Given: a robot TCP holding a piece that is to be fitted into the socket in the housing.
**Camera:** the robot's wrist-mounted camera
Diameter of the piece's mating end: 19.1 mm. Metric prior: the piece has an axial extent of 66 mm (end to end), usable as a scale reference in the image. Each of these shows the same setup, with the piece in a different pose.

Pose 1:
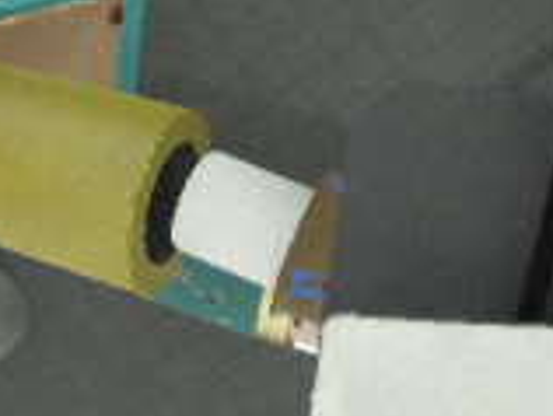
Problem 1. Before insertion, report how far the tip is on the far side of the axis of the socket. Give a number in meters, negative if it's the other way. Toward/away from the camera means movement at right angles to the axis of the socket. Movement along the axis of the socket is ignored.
-0.0009
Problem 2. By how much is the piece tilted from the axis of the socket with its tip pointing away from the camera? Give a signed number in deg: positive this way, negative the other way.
-3

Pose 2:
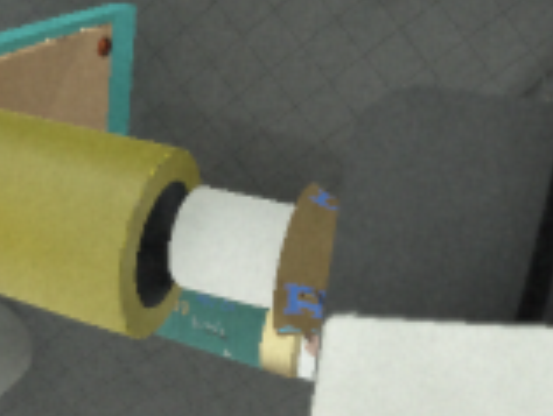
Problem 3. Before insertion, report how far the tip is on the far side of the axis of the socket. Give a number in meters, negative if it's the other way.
0.0054
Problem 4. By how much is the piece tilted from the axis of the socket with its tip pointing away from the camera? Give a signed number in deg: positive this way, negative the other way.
1

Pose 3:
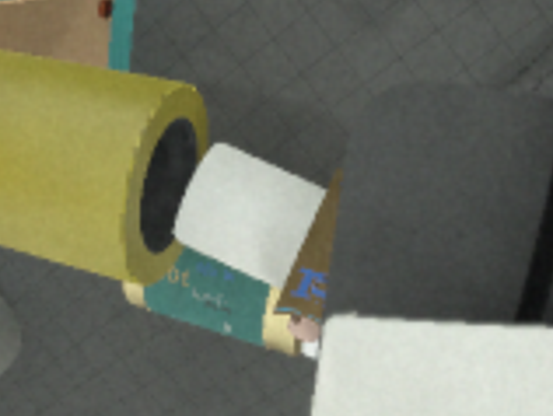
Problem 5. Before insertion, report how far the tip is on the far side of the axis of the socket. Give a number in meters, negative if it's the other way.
0.0068
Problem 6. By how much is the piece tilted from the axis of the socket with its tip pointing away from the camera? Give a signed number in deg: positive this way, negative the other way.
-9

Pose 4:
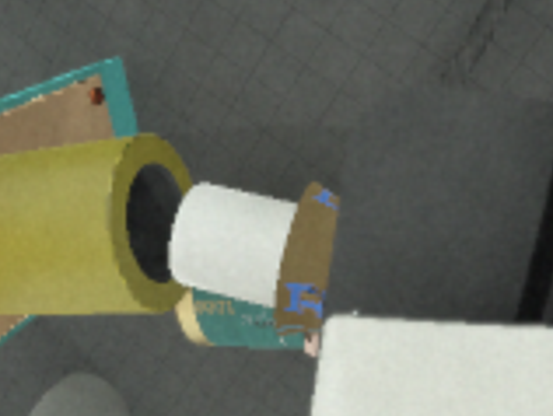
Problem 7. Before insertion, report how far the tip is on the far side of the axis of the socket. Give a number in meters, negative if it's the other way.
-0.0053
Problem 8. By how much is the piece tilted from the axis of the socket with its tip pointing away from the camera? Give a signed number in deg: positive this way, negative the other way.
-8

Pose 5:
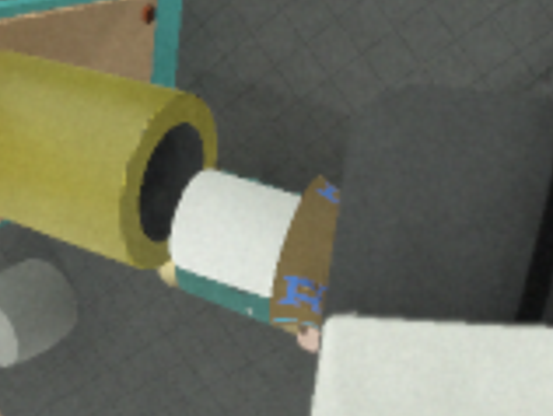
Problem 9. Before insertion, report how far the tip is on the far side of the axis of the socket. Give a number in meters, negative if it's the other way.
-0.0026
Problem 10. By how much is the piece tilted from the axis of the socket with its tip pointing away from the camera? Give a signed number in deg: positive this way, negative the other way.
-6

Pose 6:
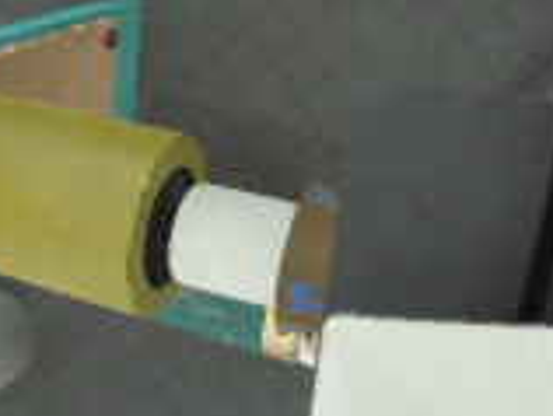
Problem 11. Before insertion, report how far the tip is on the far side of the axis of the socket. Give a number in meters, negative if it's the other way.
0.0000
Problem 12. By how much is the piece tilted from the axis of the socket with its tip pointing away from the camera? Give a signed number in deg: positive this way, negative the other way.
0

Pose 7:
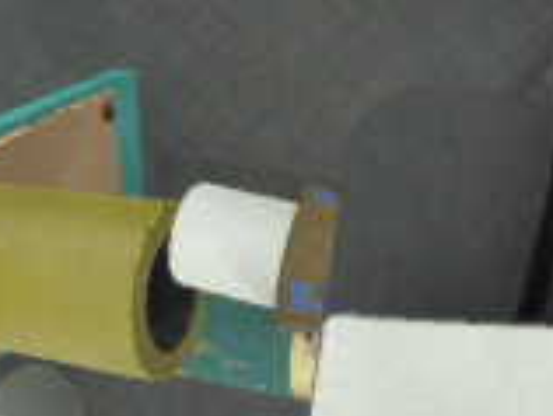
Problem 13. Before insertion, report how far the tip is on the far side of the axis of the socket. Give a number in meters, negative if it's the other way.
-0.0060
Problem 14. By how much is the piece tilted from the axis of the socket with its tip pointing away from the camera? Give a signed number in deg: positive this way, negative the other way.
-5

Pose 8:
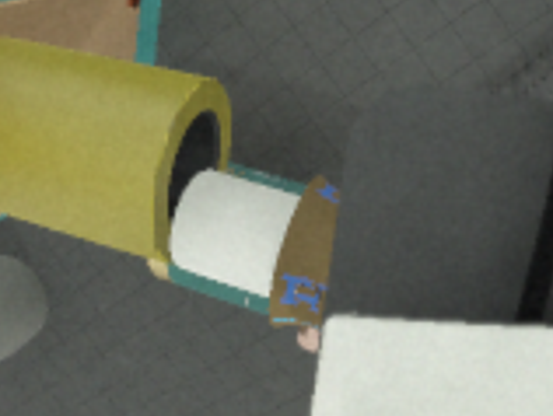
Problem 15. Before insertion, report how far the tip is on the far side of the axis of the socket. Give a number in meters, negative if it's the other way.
0.0017
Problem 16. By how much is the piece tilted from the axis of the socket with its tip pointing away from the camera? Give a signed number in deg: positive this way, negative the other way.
1
